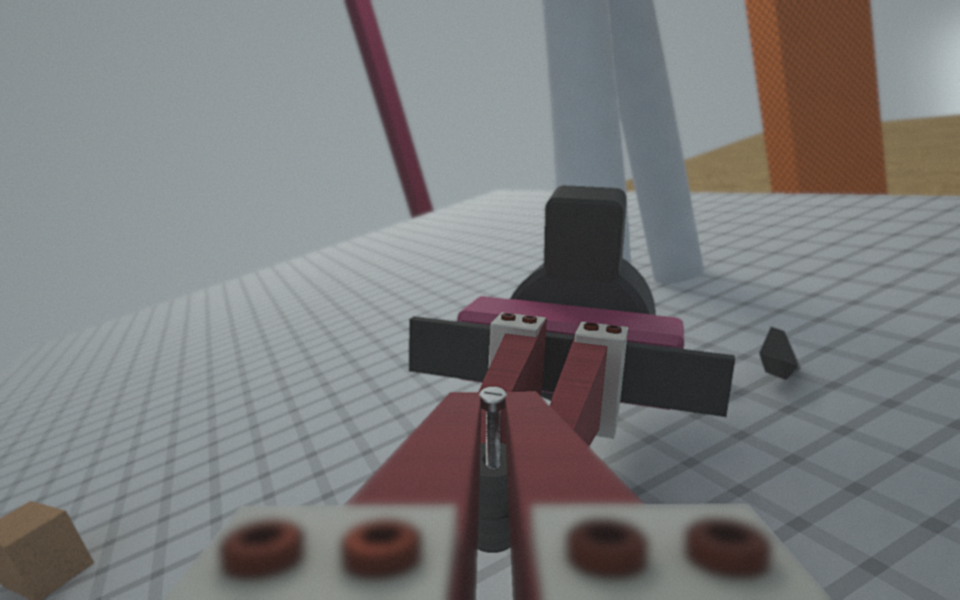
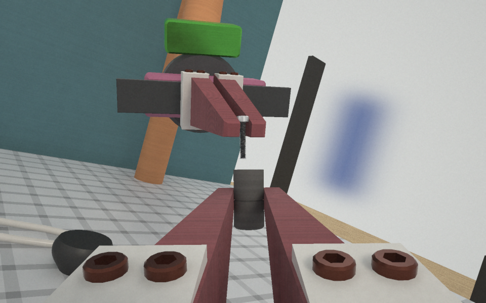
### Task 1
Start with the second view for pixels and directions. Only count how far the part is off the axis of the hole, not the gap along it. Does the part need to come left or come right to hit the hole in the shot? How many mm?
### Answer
Right, 2 mm
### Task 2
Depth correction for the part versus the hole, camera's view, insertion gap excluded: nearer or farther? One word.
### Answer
nearer
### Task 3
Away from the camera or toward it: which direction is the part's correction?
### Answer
Toward the camera.
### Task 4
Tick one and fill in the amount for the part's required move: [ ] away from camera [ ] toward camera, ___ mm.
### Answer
Toward camera, 7 mm
